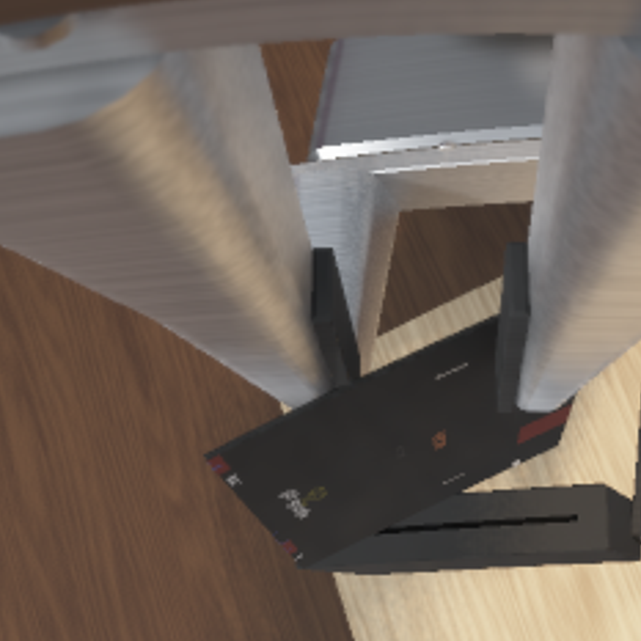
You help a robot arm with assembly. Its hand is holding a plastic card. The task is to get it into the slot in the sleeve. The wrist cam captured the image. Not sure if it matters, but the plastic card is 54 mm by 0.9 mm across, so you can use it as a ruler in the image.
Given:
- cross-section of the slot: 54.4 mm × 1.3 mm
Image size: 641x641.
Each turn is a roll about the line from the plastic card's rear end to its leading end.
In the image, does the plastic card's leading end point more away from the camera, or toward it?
Away
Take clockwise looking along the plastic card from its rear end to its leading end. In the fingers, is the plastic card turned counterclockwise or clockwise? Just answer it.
Counterclockwise
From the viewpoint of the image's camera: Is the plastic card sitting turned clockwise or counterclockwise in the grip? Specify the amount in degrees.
Counterclockwise, 25°
